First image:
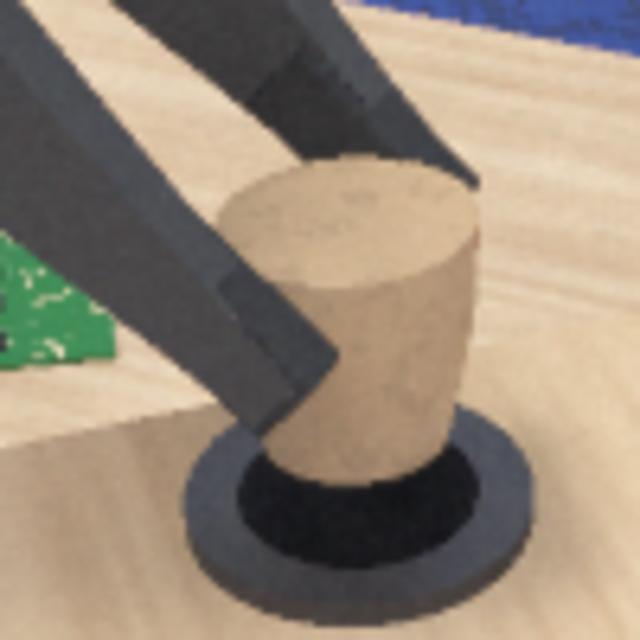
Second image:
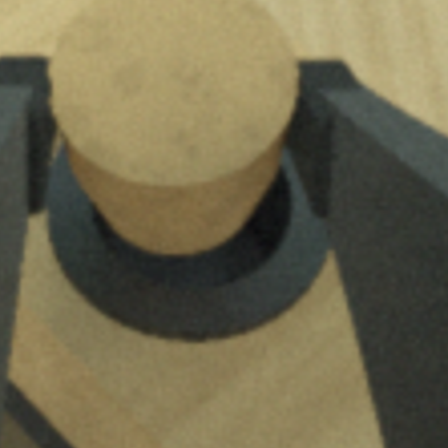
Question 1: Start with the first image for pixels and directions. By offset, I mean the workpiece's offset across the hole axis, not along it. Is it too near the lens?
No

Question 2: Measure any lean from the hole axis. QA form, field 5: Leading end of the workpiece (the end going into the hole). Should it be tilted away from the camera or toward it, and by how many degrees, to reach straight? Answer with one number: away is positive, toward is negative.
5°

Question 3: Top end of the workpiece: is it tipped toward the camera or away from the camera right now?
away

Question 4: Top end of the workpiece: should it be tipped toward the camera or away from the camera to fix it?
toward
